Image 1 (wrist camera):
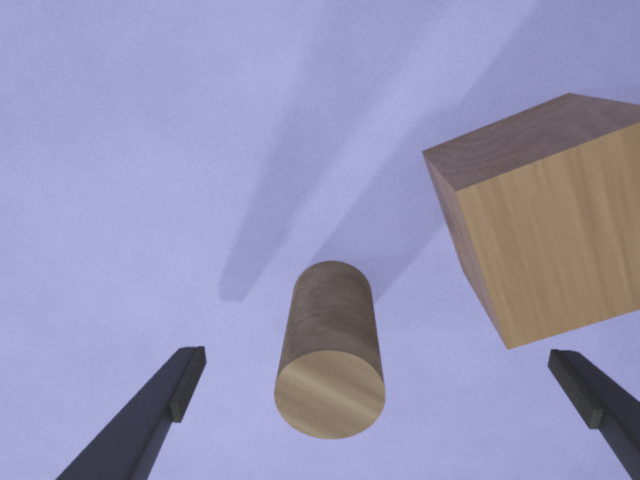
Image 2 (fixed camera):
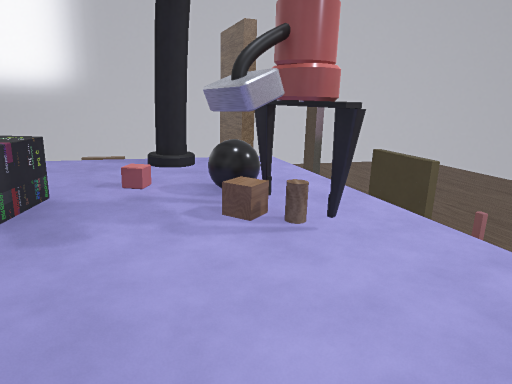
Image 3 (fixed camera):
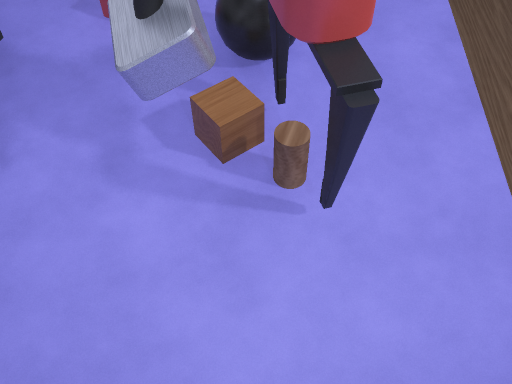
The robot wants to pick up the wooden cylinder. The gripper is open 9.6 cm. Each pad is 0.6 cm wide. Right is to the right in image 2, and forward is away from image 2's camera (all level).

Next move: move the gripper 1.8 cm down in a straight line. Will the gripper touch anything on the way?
Yes
